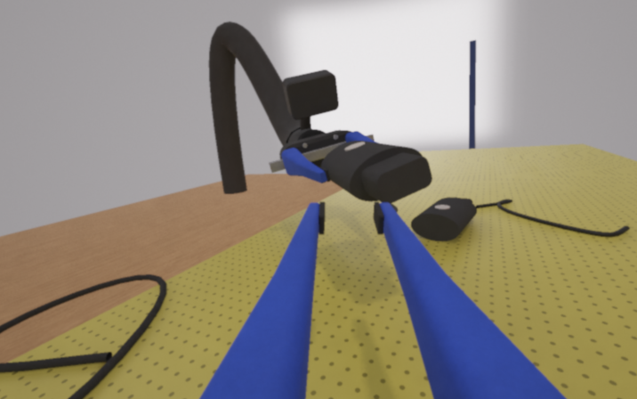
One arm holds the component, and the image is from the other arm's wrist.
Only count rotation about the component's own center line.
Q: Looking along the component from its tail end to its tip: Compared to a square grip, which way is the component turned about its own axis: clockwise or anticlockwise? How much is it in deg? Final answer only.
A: 6° clockwise
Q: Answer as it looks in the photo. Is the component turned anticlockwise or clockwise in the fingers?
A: anticlockwise
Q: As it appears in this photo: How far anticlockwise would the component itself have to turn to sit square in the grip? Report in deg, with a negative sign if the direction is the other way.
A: -6
